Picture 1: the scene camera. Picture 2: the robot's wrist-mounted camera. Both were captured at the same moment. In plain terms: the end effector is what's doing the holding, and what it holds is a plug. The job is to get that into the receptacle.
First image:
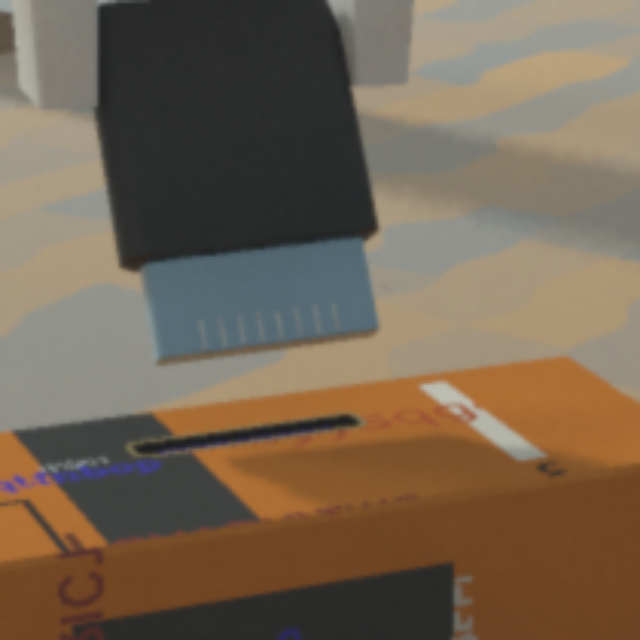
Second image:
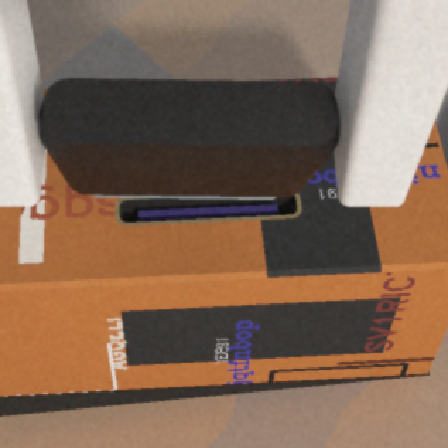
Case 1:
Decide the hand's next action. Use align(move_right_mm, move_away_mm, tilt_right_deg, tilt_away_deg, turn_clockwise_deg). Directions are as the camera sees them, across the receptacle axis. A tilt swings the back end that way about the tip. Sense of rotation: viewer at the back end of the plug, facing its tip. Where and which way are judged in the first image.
align(-2.6, -4.3, 10, -29, -3)
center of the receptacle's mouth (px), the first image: [247, 435]
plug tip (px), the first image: [269, 348]
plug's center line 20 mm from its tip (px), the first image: [240, 190]
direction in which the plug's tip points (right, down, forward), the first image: [0.20, 0.93, -0.32]
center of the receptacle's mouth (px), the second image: [208, 207]
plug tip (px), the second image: [184, 185]
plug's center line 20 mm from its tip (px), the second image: [186, 159]
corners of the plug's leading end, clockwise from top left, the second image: [90, 170], [277, 172], [277, 200], [90, 198]
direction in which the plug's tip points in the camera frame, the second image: [-0.03, 0.02, 1.00]
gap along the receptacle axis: 9.4 mm
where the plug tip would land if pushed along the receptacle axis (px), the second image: [185, 224]
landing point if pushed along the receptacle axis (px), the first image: [269, 422]
